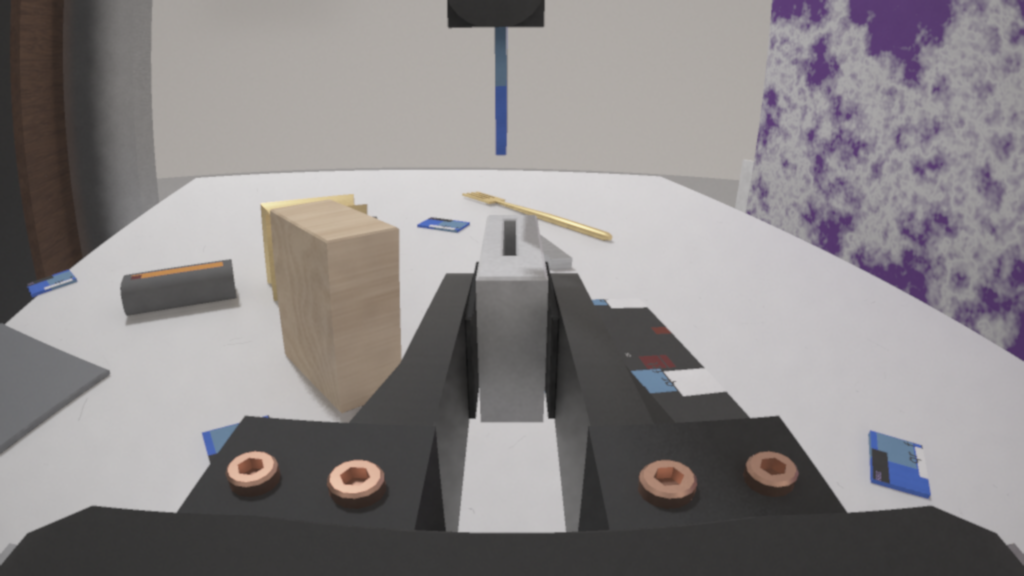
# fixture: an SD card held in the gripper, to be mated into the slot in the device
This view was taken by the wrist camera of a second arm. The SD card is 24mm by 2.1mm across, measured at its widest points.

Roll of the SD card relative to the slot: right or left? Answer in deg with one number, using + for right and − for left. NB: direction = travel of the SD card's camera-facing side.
0
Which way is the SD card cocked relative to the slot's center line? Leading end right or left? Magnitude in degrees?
0 degrees
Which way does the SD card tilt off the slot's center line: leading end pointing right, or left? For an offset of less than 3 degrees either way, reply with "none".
none
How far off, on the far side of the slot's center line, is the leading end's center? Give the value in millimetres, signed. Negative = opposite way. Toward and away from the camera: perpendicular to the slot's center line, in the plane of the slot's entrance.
15.6
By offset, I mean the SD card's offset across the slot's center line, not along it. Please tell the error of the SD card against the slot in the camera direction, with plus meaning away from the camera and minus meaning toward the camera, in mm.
+15.6 mm
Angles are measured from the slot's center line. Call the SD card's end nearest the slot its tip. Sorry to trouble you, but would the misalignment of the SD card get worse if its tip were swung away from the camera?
Yes
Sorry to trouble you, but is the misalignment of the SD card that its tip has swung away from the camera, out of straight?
Yes
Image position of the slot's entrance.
[509, 235]
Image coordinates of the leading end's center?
[502, 140]
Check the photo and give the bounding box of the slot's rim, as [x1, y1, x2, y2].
[502, 219, 516, 255]
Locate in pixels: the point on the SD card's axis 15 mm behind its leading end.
[501, 71]
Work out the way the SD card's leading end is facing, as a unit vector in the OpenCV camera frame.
[0.00, 0.87, 0.50]
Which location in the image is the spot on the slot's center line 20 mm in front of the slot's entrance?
[509, 132]
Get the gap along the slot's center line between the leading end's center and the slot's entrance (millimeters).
16.6
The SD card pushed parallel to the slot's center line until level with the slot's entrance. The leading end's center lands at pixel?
[502, 215]
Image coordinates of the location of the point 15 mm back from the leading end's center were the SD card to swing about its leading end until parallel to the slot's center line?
[501, 71]
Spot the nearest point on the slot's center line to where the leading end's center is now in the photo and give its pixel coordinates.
[509, 149]
